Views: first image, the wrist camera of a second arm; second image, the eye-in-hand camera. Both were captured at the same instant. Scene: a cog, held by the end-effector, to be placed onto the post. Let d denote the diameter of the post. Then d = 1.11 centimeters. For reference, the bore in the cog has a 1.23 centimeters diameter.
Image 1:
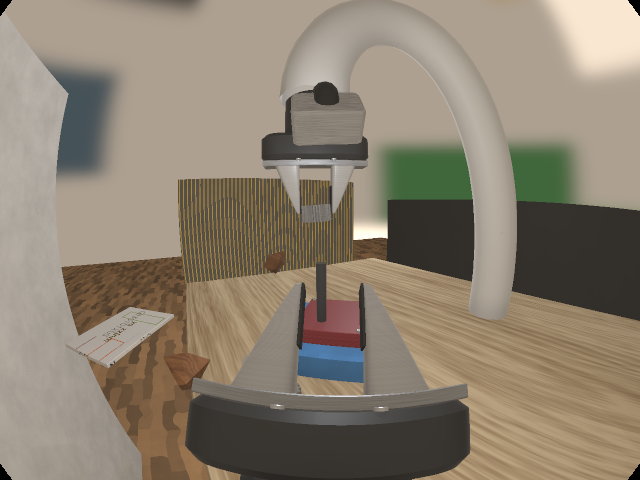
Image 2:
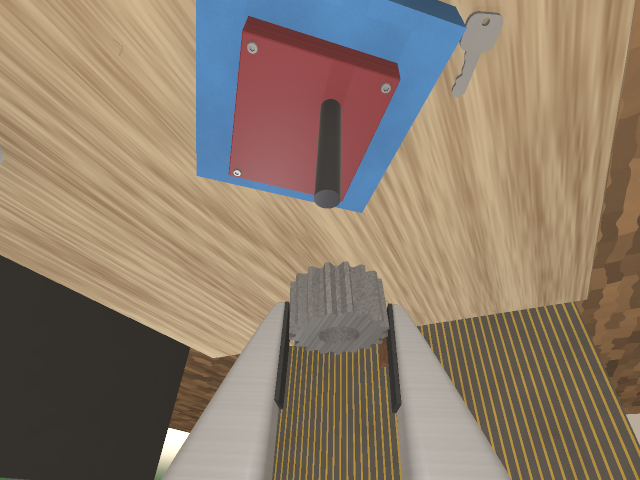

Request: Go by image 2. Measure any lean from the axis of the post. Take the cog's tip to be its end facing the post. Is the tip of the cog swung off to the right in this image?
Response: No.
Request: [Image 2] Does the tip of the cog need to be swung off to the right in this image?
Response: Yes.
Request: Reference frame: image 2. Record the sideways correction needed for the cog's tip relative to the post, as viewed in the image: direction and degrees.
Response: Right, 4°
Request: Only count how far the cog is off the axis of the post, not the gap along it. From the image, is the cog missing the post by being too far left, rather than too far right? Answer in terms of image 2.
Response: No
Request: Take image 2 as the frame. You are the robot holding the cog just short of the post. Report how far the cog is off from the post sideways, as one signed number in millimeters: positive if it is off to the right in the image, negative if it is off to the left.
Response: +4.1 mm
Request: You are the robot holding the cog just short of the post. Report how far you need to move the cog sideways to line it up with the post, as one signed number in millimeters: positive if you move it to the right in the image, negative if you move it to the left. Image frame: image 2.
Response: -4.1 mm
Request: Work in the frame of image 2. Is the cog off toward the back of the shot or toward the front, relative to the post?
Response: Toward the front
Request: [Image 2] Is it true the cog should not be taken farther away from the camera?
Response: No
